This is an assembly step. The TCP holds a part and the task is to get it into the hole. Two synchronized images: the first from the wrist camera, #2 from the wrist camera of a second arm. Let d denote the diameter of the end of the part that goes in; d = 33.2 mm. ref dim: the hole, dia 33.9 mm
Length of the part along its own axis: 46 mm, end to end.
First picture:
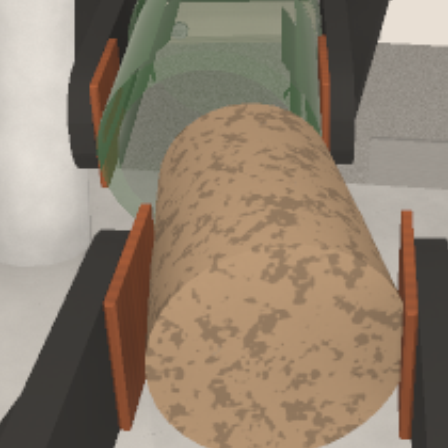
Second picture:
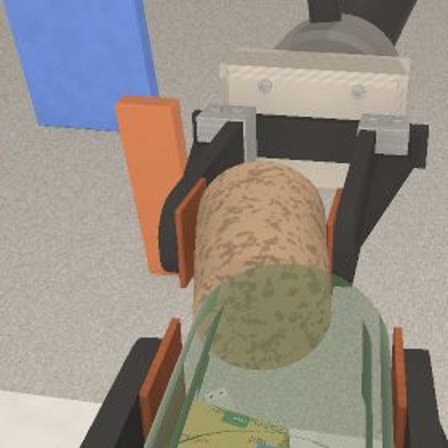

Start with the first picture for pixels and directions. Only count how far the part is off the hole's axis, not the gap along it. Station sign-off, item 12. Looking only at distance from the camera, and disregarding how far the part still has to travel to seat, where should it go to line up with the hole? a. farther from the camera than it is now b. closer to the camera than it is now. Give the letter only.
a
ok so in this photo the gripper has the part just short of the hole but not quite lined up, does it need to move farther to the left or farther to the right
farther to the left
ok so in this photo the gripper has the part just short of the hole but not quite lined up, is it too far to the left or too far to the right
too far to the right
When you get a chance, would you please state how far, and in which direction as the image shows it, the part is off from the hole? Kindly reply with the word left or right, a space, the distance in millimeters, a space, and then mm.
right 7 mm
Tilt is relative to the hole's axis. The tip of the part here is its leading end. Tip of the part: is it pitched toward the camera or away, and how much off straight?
Away, 2°
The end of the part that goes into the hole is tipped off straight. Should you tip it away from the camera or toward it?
toward
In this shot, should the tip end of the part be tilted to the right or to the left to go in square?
It should be tilted to the right.
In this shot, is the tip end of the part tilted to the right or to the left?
It's tilted to the left.
